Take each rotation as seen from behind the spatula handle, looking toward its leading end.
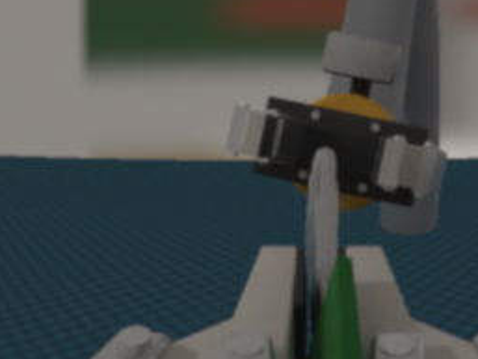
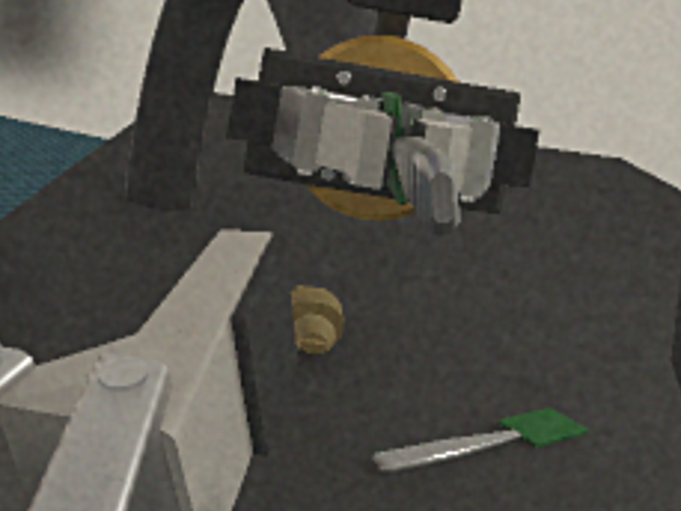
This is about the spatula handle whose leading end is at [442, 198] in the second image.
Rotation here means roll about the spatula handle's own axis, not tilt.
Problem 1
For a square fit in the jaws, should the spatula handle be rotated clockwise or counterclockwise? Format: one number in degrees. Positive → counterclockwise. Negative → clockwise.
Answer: 14
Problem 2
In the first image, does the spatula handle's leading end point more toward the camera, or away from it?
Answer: away
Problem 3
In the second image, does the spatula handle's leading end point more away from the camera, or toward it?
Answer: toward
